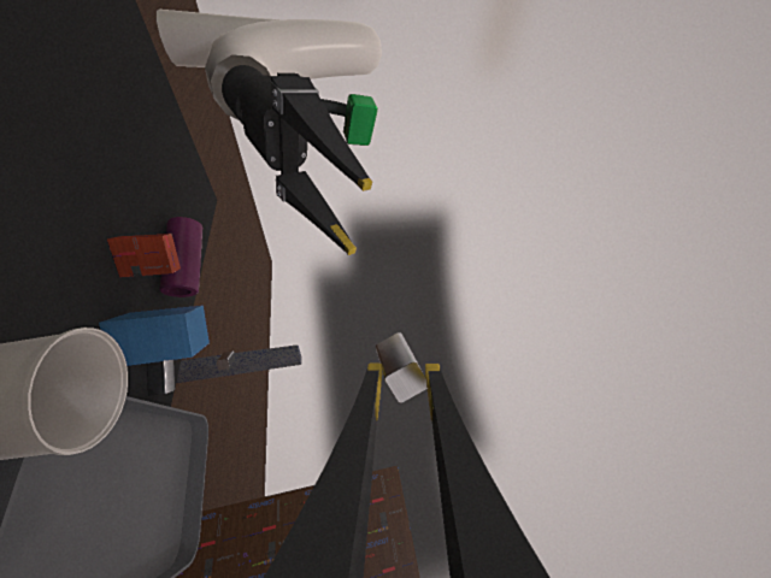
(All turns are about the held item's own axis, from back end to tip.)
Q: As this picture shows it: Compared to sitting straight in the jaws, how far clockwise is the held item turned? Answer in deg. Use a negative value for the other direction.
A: -26

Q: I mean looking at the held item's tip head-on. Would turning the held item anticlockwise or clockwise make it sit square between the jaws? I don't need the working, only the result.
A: anticlockwise
